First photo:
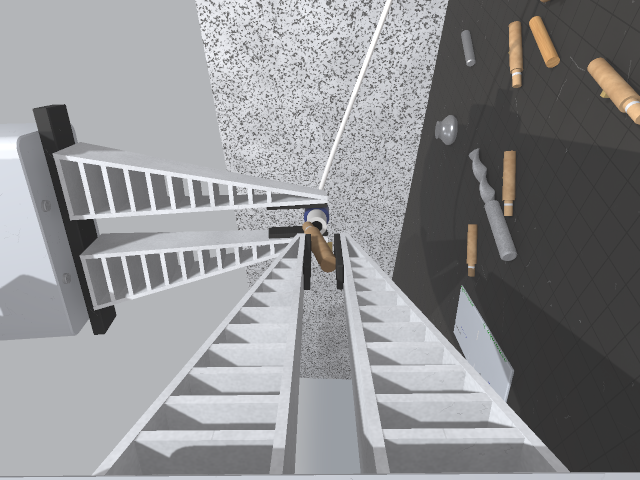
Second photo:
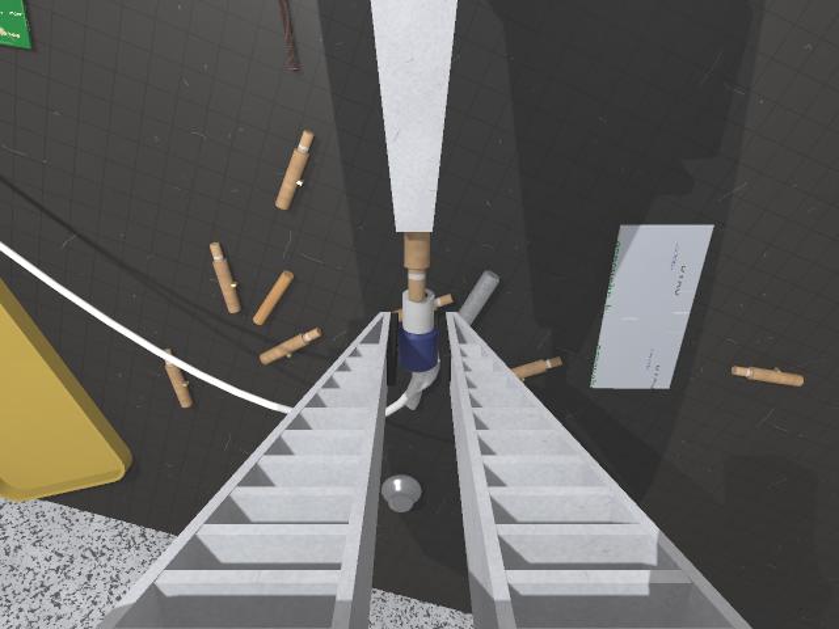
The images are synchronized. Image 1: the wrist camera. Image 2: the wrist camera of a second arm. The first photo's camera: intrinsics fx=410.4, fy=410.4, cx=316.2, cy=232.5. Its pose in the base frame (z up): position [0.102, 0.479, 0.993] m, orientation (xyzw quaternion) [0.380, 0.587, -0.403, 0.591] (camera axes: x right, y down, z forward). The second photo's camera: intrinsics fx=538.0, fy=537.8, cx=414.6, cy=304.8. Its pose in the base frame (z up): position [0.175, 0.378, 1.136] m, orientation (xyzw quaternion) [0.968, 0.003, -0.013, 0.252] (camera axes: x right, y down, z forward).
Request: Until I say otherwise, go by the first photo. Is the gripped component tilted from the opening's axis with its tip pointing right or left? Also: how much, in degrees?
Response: Left, 13.5°

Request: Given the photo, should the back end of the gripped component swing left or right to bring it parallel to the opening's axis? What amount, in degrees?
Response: Left, 13.5°

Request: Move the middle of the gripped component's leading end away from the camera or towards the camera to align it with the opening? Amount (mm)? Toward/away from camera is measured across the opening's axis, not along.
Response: Away, 0.3 mm
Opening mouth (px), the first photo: [316, 226]
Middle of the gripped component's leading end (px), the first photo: [307, 226]
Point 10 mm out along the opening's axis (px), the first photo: [316, 235]
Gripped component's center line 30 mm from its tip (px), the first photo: [323, 253]
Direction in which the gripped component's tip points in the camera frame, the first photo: [-0.23, -0.38, 0.90]
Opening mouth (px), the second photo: [418, 294]
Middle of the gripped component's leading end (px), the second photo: [416, 299]
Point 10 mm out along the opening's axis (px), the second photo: [418, 263]
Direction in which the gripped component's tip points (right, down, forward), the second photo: [-0.01, 0.97, 0.24]
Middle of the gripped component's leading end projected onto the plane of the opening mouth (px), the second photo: [416, 301]
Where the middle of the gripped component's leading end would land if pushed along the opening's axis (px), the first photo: [307, 225]
